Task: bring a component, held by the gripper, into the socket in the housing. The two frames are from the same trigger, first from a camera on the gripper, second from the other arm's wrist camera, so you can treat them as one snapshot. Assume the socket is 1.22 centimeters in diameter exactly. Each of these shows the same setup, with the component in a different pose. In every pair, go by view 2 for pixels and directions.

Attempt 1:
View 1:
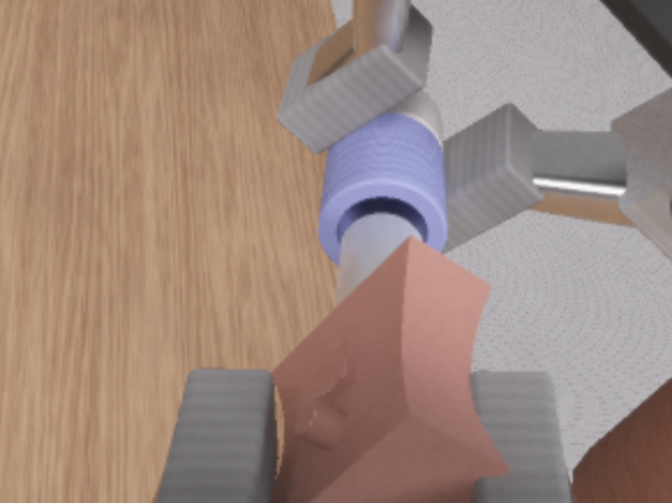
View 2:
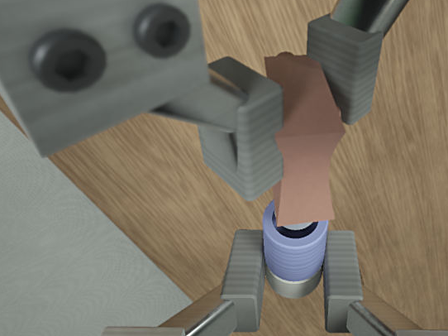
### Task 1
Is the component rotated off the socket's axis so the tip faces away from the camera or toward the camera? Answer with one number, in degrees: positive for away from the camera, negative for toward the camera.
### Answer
0
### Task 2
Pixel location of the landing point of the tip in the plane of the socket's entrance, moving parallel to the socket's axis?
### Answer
[295, 217]

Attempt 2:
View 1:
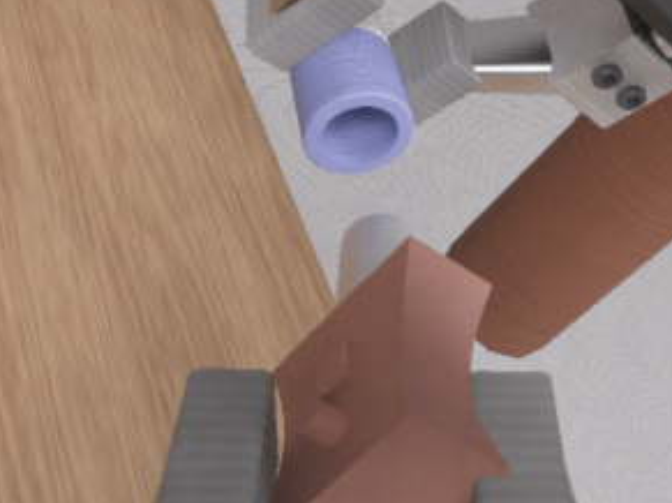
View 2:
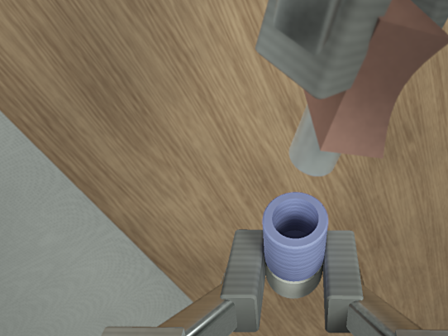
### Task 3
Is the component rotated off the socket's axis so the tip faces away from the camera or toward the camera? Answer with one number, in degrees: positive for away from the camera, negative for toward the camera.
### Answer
-3
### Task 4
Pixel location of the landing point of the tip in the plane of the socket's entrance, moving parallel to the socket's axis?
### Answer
[307, 221]

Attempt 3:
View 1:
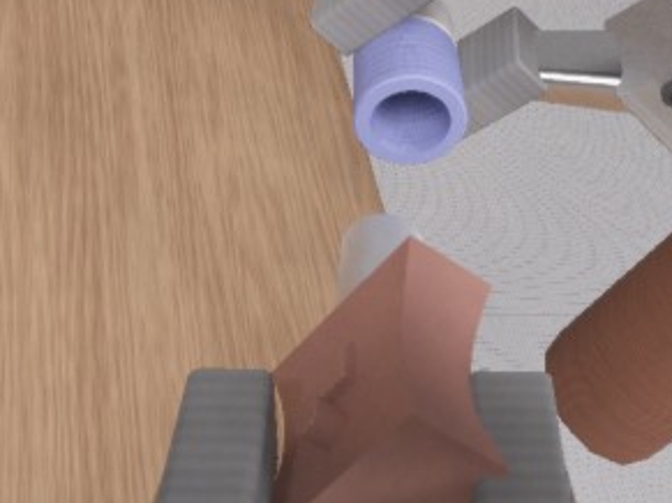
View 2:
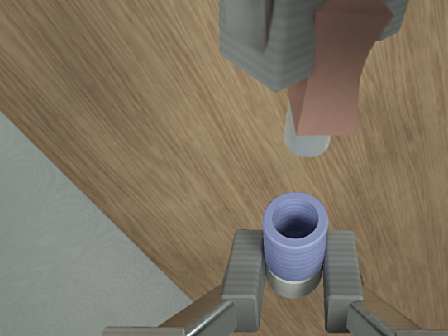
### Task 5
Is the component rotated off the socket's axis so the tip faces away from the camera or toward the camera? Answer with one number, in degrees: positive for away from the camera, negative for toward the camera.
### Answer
+1
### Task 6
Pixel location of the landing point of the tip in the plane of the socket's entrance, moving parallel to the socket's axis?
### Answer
[303, 202]

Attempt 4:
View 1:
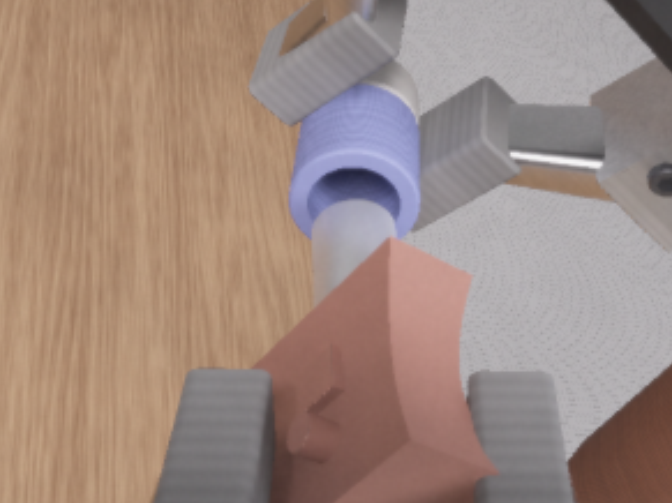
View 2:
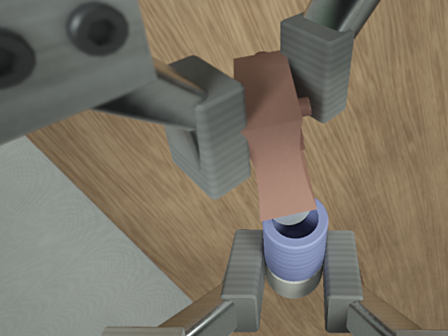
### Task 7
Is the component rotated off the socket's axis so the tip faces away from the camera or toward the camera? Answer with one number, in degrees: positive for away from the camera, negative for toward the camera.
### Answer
-1
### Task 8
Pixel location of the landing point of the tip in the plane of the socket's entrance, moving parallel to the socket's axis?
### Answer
[290, 213]
